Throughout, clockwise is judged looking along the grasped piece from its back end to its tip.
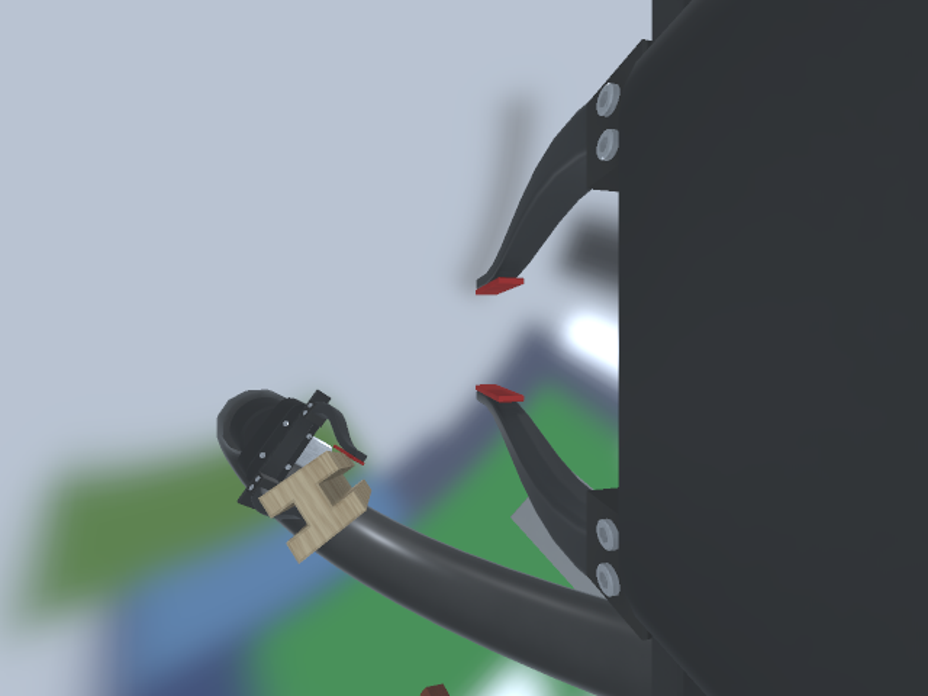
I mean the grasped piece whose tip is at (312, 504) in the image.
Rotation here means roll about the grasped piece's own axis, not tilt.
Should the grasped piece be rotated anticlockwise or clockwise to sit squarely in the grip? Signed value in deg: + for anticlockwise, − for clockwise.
-24
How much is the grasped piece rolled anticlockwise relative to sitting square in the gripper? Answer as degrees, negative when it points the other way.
24
